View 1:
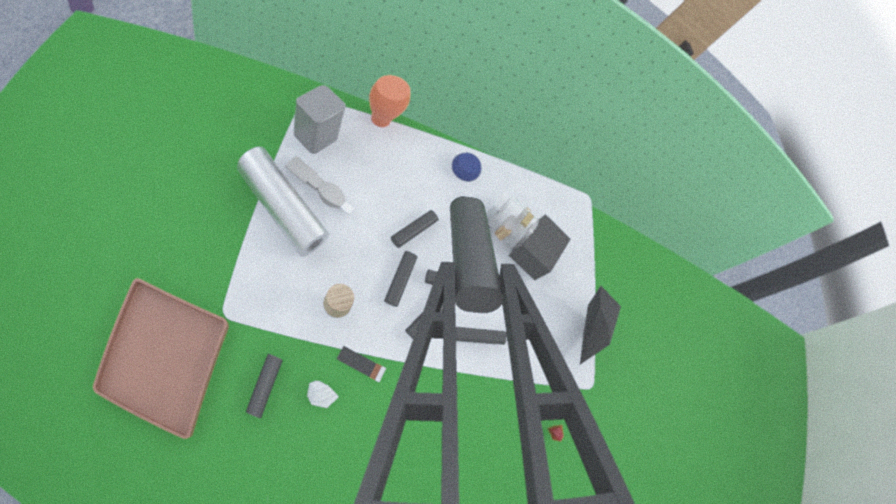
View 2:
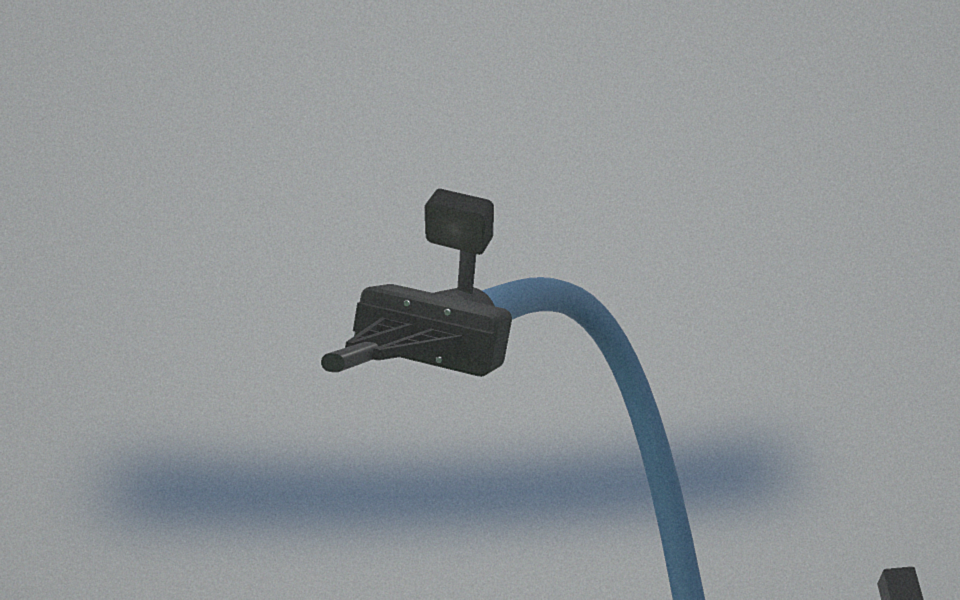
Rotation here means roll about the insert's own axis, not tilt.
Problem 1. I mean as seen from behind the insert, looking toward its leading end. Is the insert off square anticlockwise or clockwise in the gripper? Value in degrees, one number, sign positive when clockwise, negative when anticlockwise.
7
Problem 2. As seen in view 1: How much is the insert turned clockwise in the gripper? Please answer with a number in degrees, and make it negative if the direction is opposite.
7
